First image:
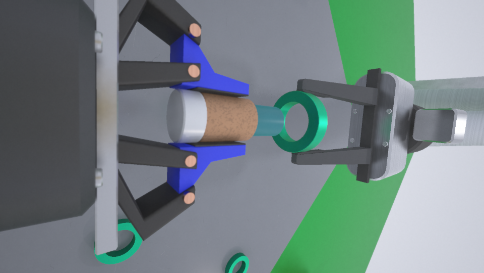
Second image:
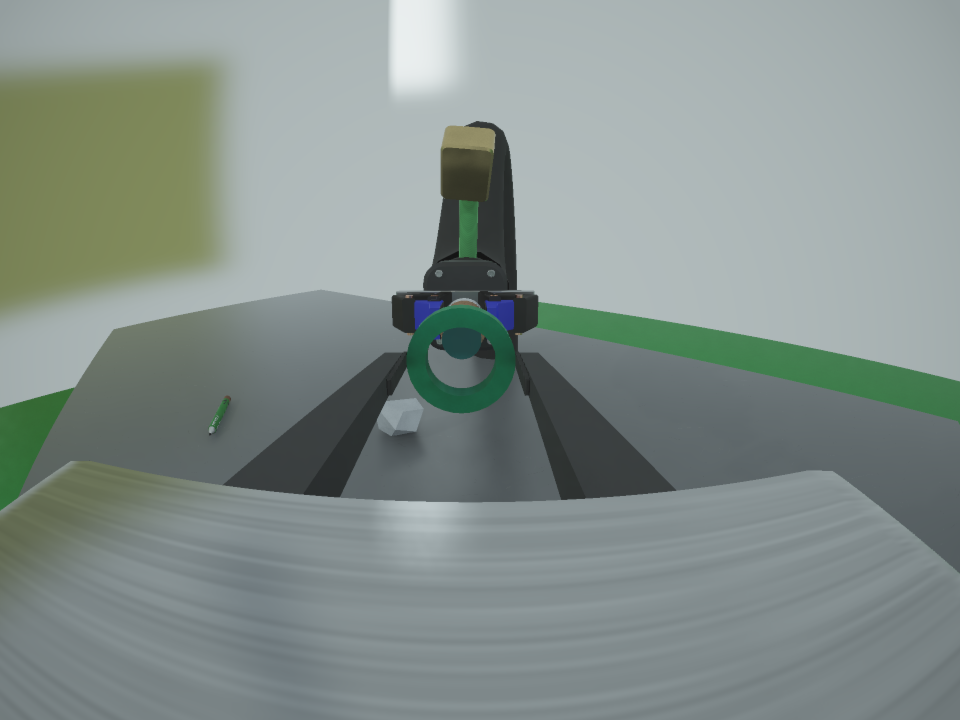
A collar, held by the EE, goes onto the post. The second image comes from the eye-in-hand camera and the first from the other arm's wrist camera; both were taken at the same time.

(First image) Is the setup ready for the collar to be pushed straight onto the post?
Yes. It's lined up and straight, so slide it straight on.
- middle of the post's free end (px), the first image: (273, 121)
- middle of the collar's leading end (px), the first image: (291, 121)
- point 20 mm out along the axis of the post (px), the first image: (293, 122)
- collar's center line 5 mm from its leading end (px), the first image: (295, 122)
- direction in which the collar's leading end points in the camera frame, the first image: [-0.80, 0.01, -0.61]
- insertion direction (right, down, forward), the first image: [-0.79, 0.00, -0.61]
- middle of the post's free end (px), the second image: (461, 340)
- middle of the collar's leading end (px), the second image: (461, 356)
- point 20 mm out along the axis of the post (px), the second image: (460, 350)
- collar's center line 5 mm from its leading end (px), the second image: (461, 359)
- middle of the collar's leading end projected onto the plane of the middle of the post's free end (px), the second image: (462, 344)
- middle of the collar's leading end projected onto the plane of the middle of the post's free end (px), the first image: (270, 120)
